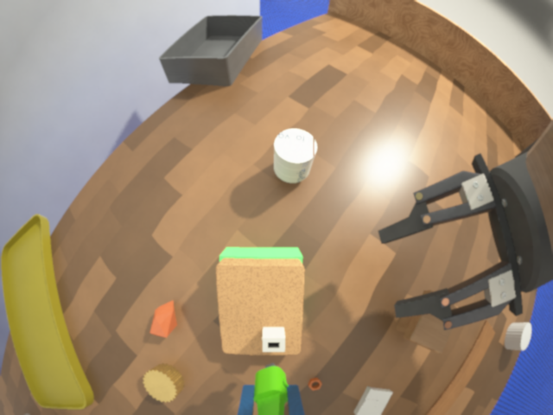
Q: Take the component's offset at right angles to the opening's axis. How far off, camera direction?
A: 17 mm too far from the camera.
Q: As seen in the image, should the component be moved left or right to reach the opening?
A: Right
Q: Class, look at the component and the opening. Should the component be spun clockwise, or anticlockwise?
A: clockwise
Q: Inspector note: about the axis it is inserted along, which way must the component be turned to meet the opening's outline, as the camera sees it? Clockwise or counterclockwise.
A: clockwise
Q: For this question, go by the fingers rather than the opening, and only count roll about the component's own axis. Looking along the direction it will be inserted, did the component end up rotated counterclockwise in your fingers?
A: Yes
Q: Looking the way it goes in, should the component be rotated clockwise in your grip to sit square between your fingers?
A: Yes
